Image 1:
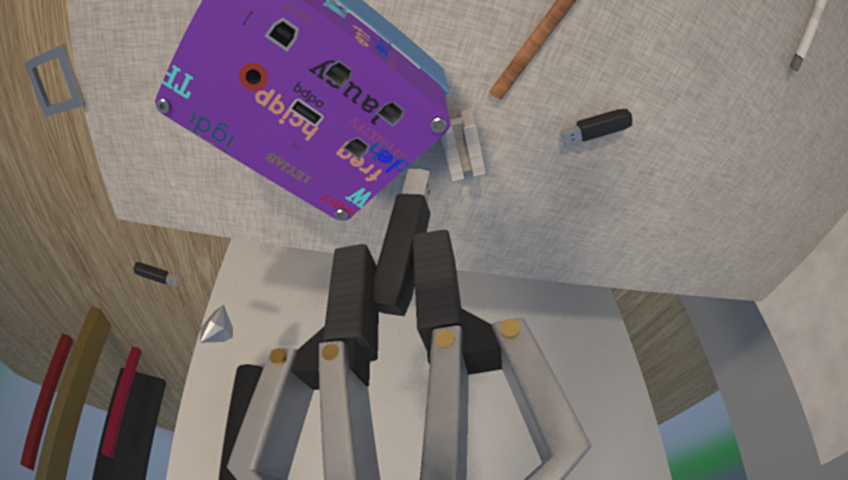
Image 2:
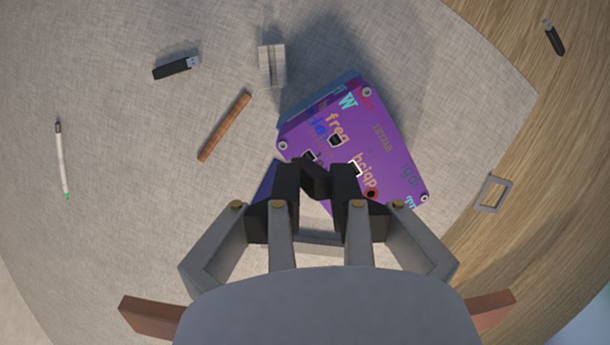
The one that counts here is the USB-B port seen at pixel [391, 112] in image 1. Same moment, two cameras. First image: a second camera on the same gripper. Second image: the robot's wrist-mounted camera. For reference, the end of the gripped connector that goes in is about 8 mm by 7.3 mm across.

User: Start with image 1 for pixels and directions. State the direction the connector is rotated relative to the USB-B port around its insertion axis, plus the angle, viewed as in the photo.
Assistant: clockwise, 34°

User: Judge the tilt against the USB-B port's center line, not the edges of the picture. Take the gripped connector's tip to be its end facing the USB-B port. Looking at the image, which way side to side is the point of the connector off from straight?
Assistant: Right

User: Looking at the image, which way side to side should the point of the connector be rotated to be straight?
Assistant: Left

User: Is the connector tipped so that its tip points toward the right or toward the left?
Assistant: Its tip points toward the right.

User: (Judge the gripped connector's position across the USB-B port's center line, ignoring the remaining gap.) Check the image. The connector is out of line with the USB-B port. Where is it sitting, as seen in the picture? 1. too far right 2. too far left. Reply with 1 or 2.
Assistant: 1

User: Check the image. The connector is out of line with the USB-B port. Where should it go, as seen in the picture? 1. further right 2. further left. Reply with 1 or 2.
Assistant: 2

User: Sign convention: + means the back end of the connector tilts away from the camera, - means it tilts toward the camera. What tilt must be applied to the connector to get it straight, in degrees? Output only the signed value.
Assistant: -16

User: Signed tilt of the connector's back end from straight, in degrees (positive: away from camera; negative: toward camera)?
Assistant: +16°

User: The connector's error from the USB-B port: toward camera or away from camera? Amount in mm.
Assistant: Away from camera, 8.8 mm.

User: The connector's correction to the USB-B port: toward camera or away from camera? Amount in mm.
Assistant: Toward camera, 8.8 mm.

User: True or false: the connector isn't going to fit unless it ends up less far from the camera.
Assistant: True
